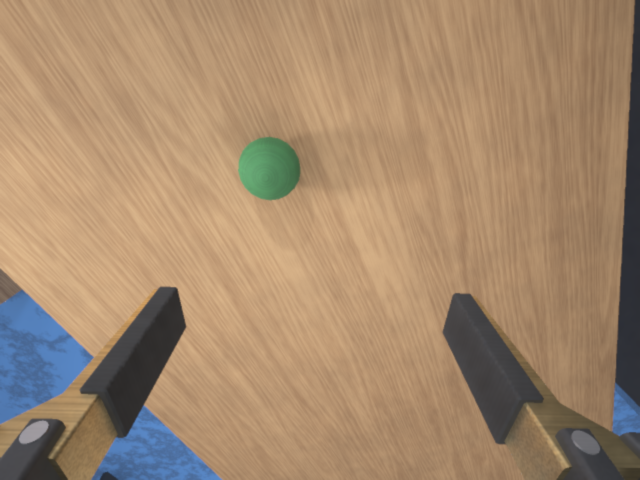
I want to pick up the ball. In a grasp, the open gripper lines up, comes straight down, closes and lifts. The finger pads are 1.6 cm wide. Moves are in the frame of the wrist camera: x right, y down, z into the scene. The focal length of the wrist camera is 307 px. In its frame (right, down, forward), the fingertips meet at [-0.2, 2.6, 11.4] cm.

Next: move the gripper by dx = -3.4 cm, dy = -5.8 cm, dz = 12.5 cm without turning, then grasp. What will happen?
The fingers miss it, and close on air.

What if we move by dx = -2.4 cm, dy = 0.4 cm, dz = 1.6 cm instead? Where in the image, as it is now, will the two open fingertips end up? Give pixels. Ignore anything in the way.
[142, 309] and [374, 314]

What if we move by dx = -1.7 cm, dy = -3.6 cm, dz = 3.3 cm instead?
[177, 216] and [383, 221]

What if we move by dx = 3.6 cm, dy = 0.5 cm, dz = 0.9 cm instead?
[282, 314] and [525, 320]

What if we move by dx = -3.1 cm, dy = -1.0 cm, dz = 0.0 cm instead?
[98, 280] and [363, 286]
